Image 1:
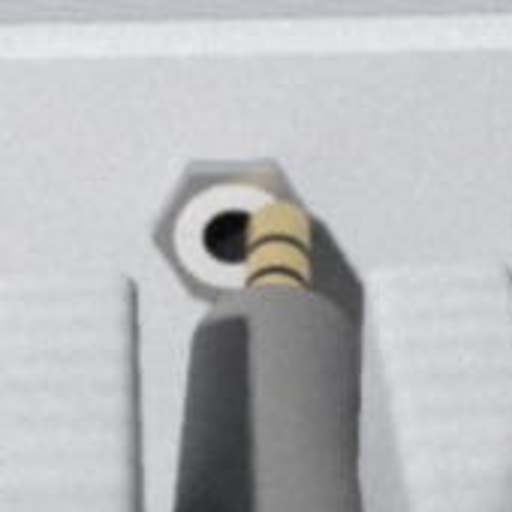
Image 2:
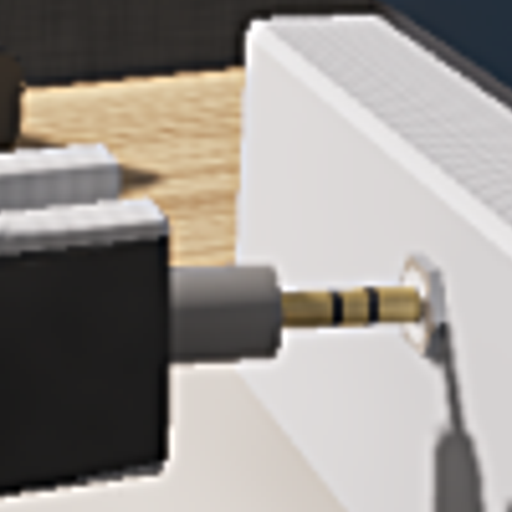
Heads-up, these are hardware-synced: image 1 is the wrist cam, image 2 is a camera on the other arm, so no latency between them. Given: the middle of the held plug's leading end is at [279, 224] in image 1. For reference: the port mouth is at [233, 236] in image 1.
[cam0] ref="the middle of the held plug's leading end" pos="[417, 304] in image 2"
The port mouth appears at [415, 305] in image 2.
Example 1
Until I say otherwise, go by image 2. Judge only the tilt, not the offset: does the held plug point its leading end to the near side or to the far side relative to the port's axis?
near side
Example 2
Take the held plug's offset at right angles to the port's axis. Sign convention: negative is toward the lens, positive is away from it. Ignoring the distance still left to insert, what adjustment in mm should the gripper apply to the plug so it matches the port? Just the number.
2.8
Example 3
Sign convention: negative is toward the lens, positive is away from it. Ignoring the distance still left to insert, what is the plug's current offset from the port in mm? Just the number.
-2.8
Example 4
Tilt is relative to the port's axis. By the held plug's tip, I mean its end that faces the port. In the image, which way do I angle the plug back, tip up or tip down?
Tip up
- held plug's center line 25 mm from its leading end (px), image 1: [269, 486]
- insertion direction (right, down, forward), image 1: [-0.02, -0.46, 0.89]
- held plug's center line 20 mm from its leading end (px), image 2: [206, 314]
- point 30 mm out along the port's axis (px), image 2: [102, 333]
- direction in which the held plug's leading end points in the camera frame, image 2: [0.95, 0.02, 0.31]
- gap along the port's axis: 0.0008 m
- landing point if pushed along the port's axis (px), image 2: [425, 303]
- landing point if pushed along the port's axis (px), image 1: [278, 217]
